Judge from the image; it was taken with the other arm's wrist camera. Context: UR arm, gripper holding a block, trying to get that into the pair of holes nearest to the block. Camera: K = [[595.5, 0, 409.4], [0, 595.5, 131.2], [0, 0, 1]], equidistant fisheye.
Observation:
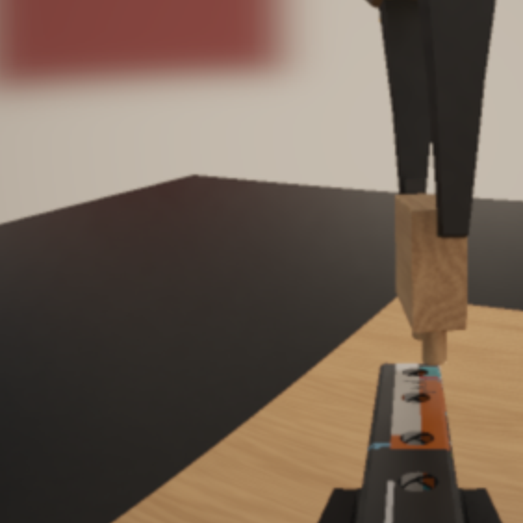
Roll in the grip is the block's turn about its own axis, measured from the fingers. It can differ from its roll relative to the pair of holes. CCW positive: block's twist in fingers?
-4°

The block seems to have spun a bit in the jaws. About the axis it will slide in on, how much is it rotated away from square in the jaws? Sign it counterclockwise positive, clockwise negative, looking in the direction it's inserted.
-4°

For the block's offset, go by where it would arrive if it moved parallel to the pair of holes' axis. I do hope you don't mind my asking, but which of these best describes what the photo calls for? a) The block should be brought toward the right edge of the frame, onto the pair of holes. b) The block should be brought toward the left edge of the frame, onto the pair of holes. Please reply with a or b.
b

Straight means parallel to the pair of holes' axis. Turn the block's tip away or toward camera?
toward

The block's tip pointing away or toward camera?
away

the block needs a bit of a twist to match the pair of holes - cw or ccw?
cw

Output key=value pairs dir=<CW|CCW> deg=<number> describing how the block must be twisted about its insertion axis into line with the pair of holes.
dir=CW deg=8

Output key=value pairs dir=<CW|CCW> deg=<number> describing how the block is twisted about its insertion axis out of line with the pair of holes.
dir=CCW deg=8

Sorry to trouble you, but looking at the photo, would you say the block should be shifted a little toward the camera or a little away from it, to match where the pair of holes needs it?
toward

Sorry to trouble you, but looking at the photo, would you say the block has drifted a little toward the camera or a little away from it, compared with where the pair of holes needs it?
away
